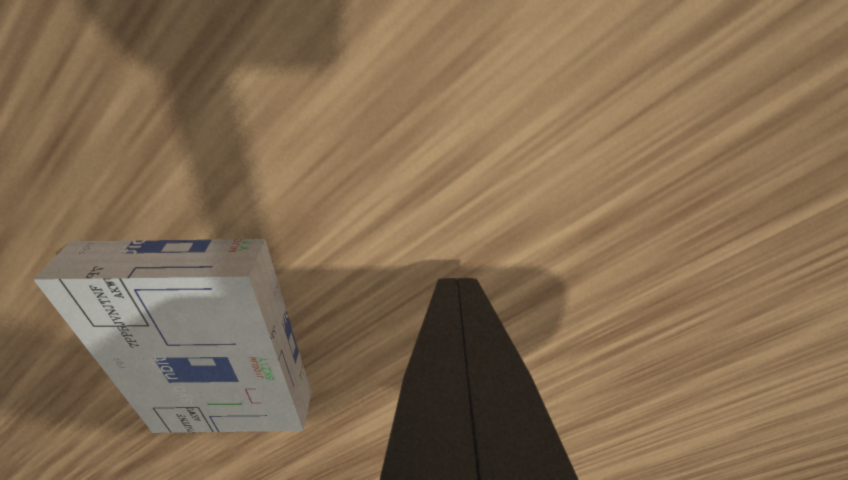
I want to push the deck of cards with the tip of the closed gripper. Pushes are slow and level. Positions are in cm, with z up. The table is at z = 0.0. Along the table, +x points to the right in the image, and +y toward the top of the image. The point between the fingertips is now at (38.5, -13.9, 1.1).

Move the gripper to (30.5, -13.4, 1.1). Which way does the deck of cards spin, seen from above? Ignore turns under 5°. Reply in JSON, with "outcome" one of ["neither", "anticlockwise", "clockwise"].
{"outcome": "anticlockwise"}

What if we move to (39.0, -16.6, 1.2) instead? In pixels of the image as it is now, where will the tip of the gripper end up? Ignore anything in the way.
(468, 343)
